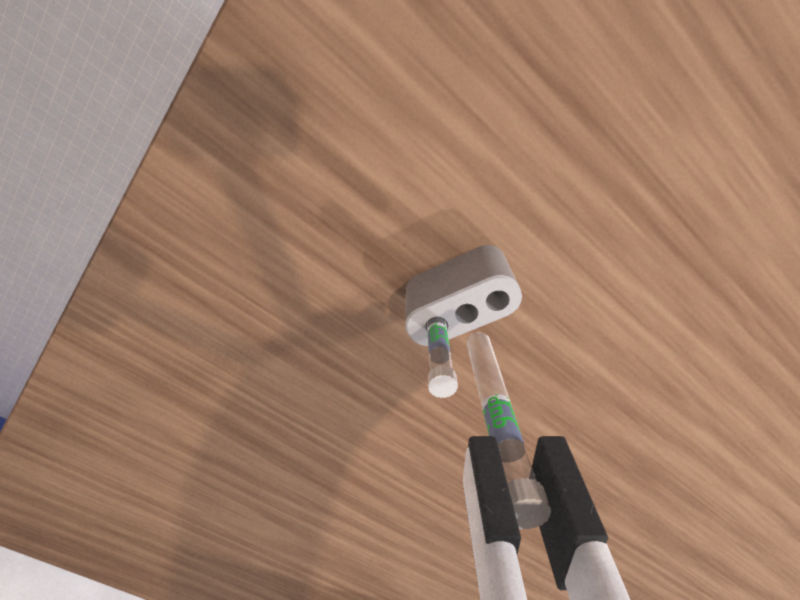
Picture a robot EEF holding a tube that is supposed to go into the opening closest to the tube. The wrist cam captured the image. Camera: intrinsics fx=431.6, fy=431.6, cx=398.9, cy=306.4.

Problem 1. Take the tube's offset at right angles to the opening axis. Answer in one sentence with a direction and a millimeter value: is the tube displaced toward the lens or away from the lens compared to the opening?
It is displaced 5.3 mm toward the lens.
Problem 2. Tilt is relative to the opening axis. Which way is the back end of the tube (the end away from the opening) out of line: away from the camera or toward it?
Toward it
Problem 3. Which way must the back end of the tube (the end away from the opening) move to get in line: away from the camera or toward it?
Away from the camera
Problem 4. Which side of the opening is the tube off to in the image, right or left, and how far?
Right, 2.2 mm
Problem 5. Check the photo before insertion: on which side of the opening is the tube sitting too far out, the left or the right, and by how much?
The right, 2.2 mm
